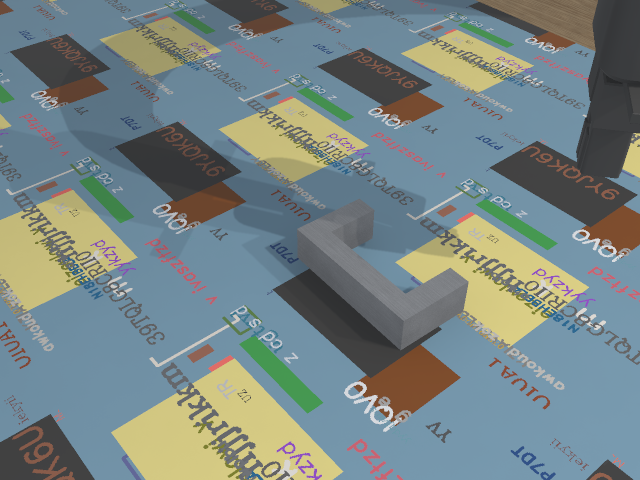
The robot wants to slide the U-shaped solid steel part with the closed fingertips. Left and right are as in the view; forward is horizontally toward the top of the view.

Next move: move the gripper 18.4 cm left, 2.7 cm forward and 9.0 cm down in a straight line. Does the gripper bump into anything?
Yes.
